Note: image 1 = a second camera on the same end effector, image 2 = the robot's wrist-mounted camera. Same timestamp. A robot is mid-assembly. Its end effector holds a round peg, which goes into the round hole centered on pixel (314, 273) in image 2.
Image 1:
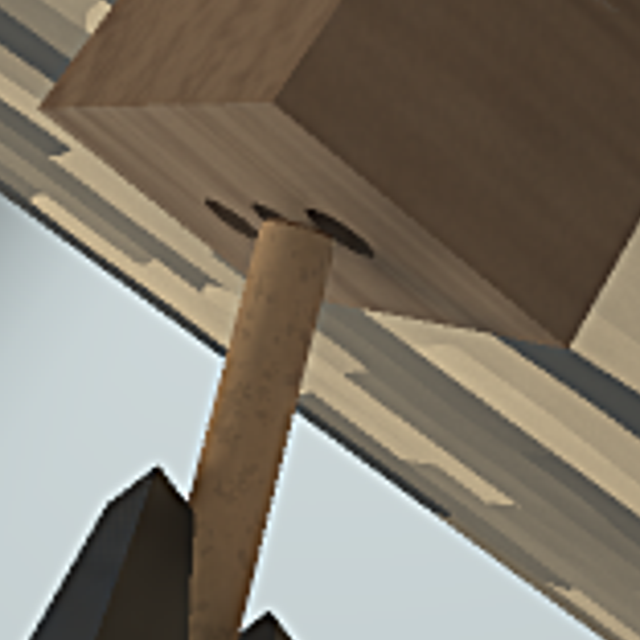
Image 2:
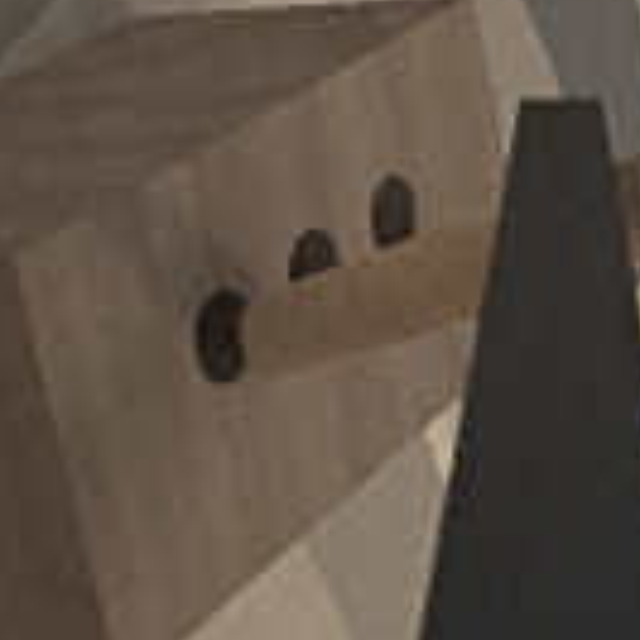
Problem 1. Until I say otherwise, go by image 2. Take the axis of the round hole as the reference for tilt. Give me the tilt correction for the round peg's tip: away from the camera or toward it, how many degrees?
Toward the camera, 12°
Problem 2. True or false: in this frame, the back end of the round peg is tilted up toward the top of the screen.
True
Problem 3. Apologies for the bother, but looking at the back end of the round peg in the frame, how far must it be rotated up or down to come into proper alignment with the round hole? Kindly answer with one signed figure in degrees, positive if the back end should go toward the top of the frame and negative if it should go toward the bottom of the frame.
-14°
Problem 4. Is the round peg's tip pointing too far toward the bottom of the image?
Yes
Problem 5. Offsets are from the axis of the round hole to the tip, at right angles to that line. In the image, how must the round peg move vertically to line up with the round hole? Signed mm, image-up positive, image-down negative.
+4.8 mm
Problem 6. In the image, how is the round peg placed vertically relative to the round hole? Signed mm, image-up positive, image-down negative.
-4.8 mm
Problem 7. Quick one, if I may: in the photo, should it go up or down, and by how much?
Up, 4.8 mm
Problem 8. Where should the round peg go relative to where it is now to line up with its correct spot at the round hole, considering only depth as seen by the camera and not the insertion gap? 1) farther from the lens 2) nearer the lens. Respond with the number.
1
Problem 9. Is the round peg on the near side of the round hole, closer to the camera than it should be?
Yes
